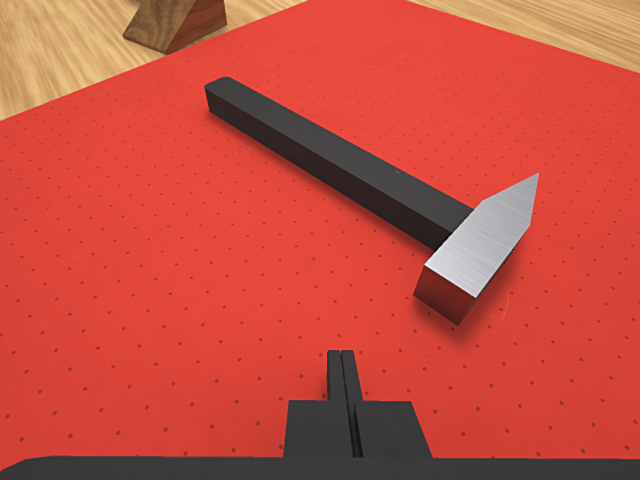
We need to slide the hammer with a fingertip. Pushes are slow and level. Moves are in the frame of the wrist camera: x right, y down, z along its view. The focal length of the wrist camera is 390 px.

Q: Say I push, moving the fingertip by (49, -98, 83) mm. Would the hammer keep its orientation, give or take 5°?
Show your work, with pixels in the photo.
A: The push goes from (340, 365) to (420, 143).
In the photo, it goes mostly up.
The center of mass is at (457, 232). Projected to the push's height, it's at (455, 237).
The push's line passes left of the center of mass.
Pushing up, left of the center of mass, turns it clockwise.
Answer: No.

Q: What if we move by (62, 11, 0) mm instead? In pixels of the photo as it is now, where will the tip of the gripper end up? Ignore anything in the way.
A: (518, 398)
